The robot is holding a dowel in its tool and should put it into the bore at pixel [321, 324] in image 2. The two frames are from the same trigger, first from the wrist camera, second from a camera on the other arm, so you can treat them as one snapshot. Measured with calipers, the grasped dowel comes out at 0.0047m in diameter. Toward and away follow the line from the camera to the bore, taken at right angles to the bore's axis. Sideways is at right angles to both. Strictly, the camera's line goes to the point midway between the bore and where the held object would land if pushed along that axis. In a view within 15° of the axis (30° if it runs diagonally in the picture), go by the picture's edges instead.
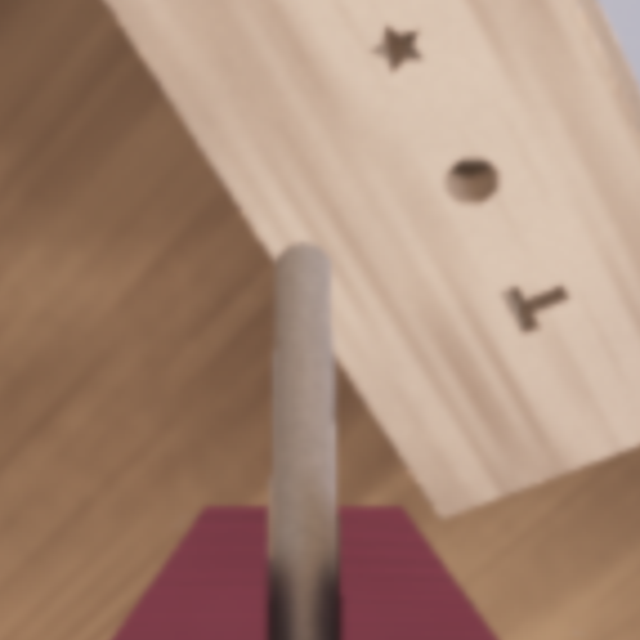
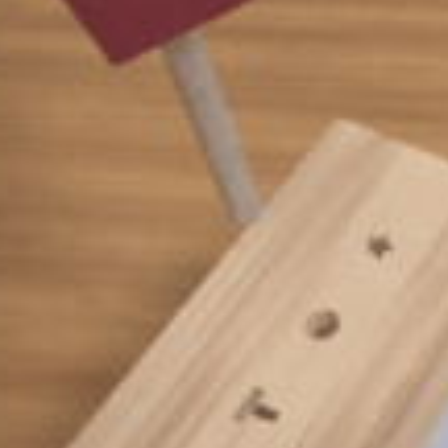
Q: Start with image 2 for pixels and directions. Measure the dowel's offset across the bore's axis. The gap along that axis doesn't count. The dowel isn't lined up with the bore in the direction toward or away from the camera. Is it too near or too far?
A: Too far
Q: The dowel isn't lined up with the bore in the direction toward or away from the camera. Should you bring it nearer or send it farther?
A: Nearer
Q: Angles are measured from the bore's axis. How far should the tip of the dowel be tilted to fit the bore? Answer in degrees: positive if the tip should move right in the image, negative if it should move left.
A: +2°
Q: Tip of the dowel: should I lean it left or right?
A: Right.
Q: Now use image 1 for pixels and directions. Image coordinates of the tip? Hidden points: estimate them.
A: (303, 261)
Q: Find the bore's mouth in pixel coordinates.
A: (472, 181)
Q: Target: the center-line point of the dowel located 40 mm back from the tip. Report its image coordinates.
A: (304, 591)
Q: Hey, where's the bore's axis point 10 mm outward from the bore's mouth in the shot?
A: (481, 246)
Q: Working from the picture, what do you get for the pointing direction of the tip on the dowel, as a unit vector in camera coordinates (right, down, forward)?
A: [0.02, -0.55, 0.84]
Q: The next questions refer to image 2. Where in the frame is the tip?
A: (247, 216)
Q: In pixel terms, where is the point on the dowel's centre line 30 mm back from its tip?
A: (186, 59)
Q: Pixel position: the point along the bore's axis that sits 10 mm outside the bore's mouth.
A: (307, 287)
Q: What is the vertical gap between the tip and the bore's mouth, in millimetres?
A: 10.6 mm
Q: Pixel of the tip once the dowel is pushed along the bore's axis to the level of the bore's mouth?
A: (265, 258)
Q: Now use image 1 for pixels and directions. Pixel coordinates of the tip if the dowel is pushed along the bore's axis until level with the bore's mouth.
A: (302, 191)
